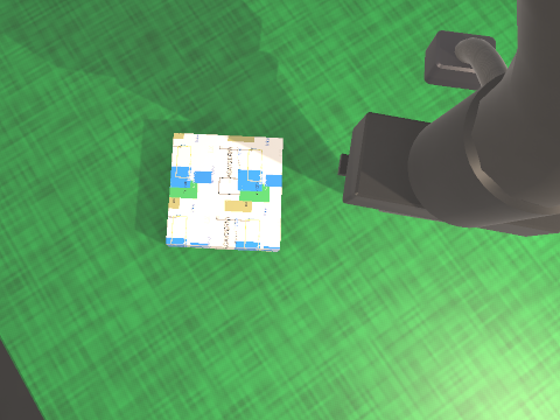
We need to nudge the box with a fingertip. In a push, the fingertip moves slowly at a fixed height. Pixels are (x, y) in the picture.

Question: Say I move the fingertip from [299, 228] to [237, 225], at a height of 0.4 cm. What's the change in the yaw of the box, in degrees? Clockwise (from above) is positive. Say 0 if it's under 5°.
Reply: 23
